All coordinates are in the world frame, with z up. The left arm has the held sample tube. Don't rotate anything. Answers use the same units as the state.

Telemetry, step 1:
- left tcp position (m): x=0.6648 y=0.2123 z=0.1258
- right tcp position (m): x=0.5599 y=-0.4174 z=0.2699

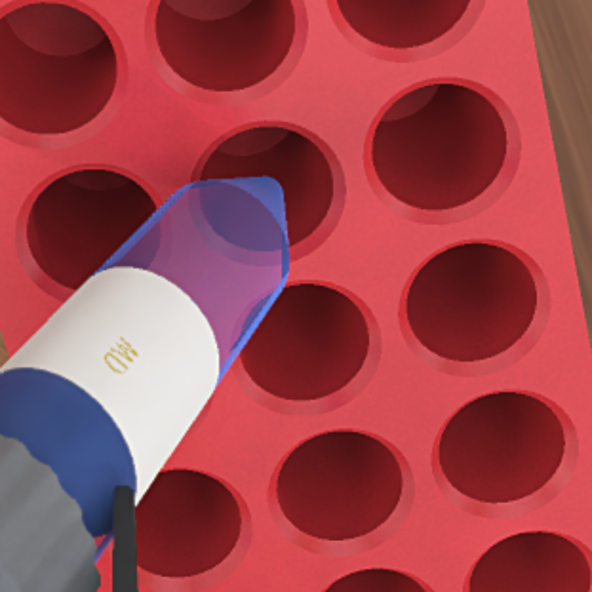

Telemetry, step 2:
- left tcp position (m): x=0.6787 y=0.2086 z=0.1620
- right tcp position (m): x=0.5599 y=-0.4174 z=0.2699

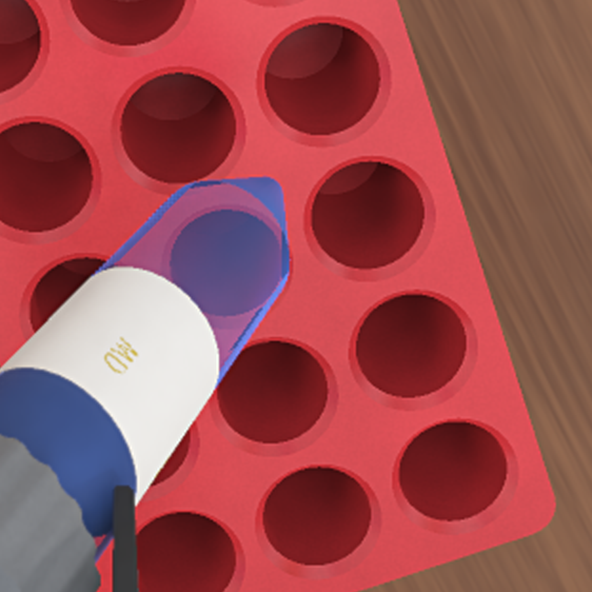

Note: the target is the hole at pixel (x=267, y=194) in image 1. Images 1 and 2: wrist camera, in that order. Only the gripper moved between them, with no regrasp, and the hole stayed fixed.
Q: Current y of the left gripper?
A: 0.2086 m
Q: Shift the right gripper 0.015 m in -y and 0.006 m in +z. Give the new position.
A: x=0.5599 y=-0.4324 z=0.2759
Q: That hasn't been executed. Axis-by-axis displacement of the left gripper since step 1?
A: x=0.0139 y=-0.0037 z=0.0362
